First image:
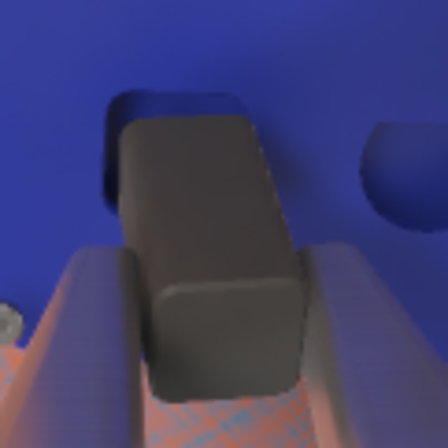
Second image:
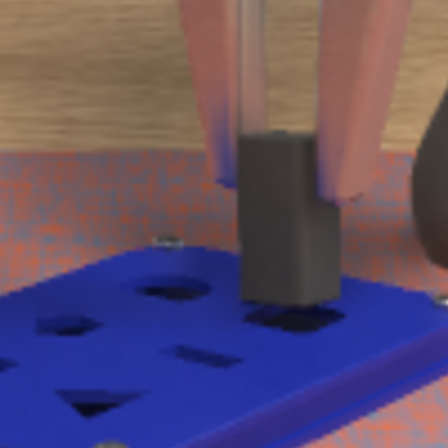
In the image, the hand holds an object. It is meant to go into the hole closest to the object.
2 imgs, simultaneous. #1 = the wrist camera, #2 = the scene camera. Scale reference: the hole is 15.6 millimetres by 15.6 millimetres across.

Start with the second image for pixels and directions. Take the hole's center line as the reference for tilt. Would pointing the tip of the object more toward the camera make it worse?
Yes
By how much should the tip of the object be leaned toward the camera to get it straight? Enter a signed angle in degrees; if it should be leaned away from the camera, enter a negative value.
-9°
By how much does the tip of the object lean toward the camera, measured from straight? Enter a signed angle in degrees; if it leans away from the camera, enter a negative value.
9°
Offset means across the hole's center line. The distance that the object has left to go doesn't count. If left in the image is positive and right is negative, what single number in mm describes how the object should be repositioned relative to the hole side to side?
-0.8 mm
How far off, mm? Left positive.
0.8 mm
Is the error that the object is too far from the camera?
Yes
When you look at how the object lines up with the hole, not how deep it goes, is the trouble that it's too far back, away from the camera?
Yes
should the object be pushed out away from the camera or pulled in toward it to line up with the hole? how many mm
pulled in toward the camera, 0.9 mm
